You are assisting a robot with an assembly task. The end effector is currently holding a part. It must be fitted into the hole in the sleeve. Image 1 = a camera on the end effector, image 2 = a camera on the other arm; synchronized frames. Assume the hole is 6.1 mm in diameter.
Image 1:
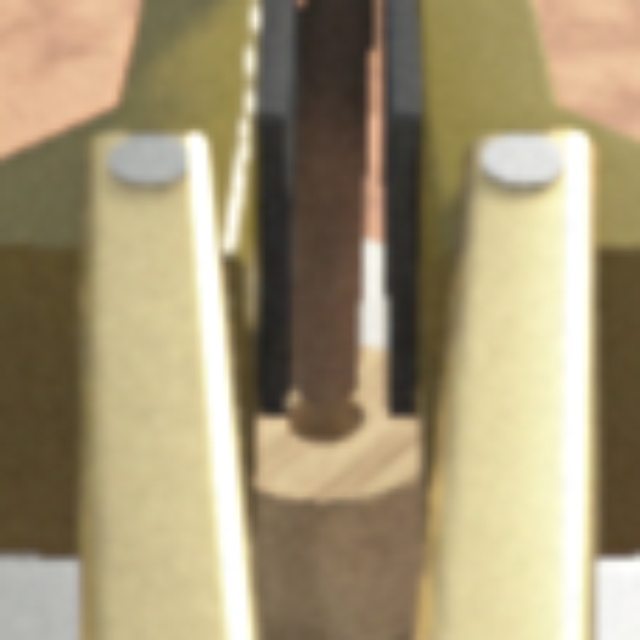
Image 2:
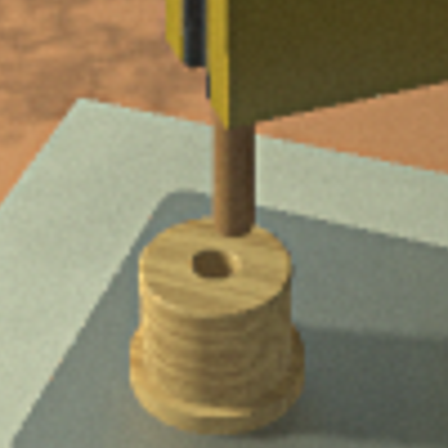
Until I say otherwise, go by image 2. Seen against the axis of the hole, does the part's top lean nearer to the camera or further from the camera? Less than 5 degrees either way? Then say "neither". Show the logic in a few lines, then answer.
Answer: Tip at [234, 225]
10 mm back along its center line: [234, 164]
If it were straight, that would be at [233, 165]
The difference has a component of 1.7 px further from the camera
At about 4.72 px/mm, that's 1.7 / 4.72 = 0.4 mm
Its top leans asin(0.4 / 10) = 2° that way, so its tip points nearer to the camera
So: neither
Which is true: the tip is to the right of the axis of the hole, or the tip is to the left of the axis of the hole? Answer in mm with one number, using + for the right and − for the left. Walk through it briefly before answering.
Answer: Tip at [234, 225], hole at [215, 264]
Gap along the axis ≈ 5.8 mm
Pushed straight in, it lands at [234, 258]
Its miss has a component of 19.1 px to the right
Scale that way ≈ 7.44 px/mm
Offset = 19.1 / 7.44 = 2.6 mm
So: 2.6
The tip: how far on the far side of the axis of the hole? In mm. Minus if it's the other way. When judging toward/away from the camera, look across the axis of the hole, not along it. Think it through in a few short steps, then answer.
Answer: Image 2: tip at [234, 225], hole at [215, 264]
Image 1: tip at [324, 382], hole at [323, 417]
Let g be the gap along the axis, d the offset away from image 2's camera, and s the offset to the right in image 2
s ≈ 2.6 mm
In image 2 it looks 5.1 mm out along the axis: 0.75 g + 0.66 d = 5.1
In image 1 it looks 0.1 mm across the axis (right is positive): 0.93 d - 0.37 s = 0.1
Solving: g = 5.8 mm, d = 1.1 mm
So: 1.1
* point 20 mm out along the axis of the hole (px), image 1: [323, 210]
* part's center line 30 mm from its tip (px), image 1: [336, 53]
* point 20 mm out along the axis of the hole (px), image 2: [213, 145]
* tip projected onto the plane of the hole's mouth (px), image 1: [324, 439]
